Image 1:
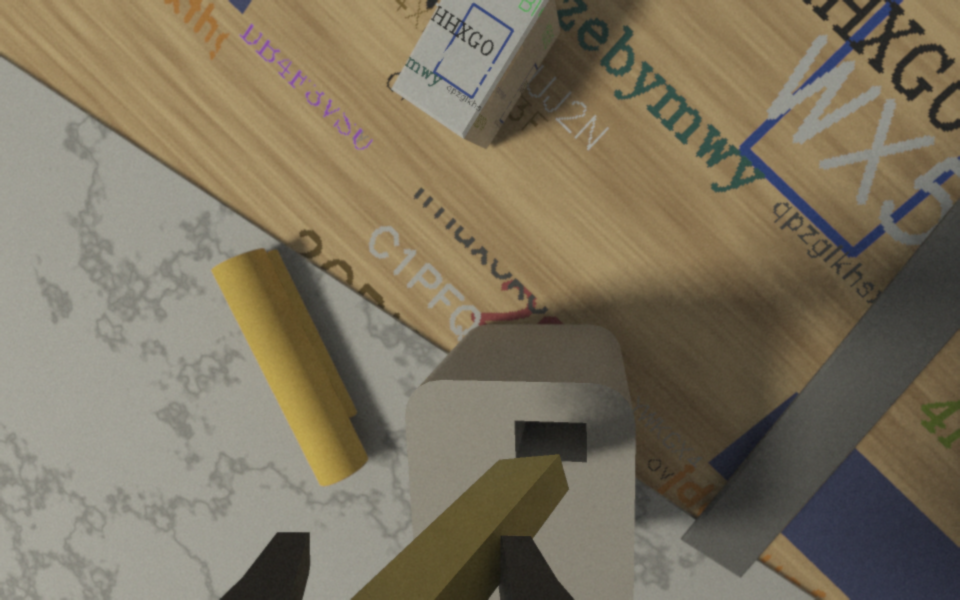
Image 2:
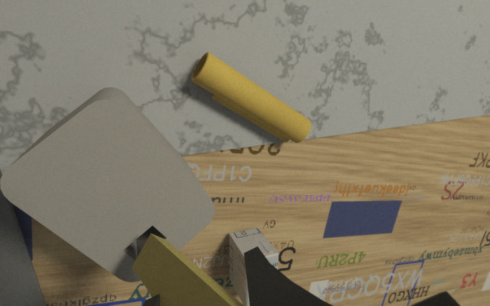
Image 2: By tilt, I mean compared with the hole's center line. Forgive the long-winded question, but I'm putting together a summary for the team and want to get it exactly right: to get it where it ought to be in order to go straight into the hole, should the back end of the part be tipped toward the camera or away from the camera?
Away

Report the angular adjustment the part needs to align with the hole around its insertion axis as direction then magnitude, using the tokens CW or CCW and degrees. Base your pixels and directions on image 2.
CW 15

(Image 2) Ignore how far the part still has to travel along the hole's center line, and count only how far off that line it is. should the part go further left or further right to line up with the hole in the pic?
further left

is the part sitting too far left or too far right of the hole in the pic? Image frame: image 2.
too far right

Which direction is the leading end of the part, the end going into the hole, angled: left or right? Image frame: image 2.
left

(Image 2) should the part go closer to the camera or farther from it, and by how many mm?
farther from the camera, 2 mm

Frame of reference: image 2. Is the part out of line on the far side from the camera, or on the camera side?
On the camera side, 2 mm.

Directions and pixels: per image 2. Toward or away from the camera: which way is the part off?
Toward the camera
